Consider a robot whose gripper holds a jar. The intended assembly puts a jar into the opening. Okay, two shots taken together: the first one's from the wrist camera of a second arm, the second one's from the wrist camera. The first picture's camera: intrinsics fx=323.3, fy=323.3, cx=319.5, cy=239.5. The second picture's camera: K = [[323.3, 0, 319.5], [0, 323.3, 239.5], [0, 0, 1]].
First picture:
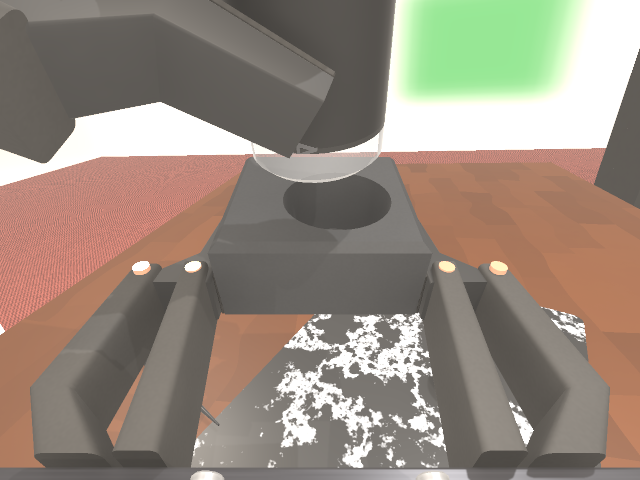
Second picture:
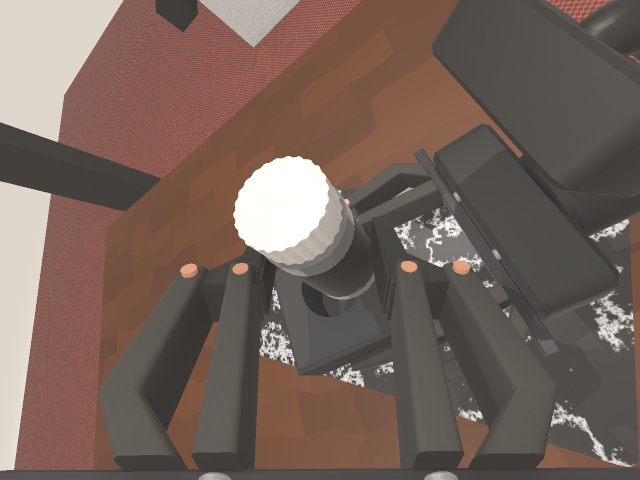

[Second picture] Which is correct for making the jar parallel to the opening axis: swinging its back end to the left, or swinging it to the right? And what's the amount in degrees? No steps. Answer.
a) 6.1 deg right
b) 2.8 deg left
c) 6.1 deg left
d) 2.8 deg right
c

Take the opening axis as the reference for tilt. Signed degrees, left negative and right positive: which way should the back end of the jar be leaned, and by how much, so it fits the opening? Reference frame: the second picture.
-6.1°

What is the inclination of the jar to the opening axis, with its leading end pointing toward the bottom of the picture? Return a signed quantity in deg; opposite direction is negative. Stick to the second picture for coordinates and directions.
-1.0

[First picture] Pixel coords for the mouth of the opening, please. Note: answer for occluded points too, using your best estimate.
(336, 197)

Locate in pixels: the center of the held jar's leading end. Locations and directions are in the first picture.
(317, 151)

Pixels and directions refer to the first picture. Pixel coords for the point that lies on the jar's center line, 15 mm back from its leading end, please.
(313, 86)

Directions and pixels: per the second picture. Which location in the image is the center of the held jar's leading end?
(345, 266)

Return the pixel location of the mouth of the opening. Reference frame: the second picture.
(330, 283)

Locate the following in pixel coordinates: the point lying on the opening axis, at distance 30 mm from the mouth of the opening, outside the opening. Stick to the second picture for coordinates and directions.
(302, 267)

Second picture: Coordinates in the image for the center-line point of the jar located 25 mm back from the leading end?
(326, 248)

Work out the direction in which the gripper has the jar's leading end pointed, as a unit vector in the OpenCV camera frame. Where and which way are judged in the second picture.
[0.35, 0.34, 0.87]

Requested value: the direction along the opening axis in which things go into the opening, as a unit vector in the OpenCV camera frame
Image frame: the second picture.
[0.45, 0.34, 0.83]

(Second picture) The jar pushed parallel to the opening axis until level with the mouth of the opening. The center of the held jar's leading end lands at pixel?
(363, 278)

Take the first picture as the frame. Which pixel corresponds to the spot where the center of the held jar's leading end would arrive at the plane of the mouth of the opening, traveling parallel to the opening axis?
(318, 229)

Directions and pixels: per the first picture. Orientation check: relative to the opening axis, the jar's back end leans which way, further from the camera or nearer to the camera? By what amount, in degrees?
5.5 deg nearer

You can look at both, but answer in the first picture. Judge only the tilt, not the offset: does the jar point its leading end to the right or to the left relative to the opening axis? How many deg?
2.8 deg right
